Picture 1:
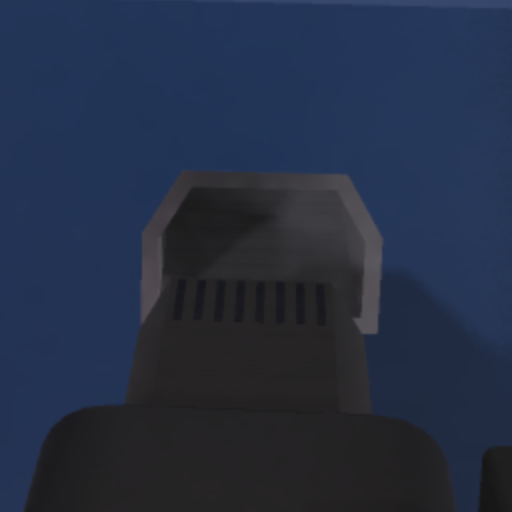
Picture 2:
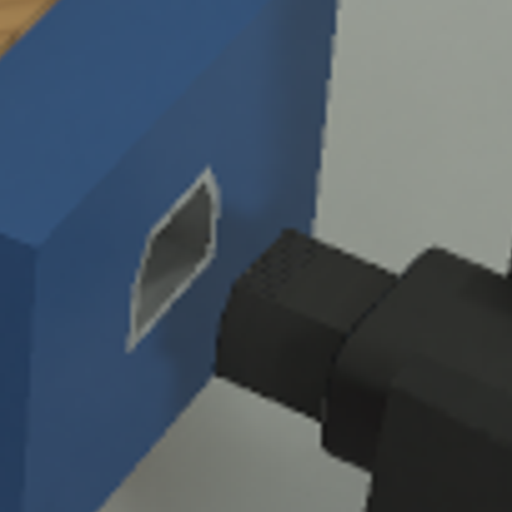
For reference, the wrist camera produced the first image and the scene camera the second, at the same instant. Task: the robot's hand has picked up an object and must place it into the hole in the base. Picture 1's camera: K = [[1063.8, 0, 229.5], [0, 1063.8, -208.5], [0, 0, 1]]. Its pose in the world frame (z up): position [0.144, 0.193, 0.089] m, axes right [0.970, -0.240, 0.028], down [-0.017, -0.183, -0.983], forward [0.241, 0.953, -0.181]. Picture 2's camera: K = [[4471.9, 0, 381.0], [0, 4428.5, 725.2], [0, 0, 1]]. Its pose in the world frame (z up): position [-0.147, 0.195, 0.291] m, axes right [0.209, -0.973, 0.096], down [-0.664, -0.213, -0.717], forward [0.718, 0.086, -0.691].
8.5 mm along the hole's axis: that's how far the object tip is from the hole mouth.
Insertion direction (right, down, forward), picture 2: [-0.90, -0.37, 0.25]
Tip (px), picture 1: (251, 343)
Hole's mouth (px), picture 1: (261, 252)
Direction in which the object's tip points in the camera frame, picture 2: [-0.87, -0.41, 0.28]
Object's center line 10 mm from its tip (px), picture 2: (353, 337)
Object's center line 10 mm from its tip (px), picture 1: (244, 479)
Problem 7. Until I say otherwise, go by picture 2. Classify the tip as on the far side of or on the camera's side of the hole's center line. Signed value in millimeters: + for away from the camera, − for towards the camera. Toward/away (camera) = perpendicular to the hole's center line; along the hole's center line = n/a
-0.4
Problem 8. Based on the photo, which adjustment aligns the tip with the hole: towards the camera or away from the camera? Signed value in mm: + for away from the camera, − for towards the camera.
0.4
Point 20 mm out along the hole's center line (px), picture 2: (376, 328)
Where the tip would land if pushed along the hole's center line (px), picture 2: (169, 261)
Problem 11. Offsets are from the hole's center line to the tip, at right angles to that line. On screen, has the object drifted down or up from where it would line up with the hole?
Down
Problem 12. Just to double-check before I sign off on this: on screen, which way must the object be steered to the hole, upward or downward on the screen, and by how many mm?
Upward, 1.0 mm
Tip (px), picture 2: (255, 294)
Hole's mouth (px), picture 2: (175, 252)
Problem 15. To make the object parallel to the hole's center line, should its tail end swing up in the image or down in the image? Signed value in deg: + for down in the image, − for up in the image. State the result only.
-3
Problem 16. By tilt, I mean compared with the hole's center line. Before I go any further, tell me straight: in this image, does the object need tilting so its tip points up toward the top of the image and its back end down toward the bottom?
No
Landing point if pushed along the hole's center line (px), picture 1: (248, 258)
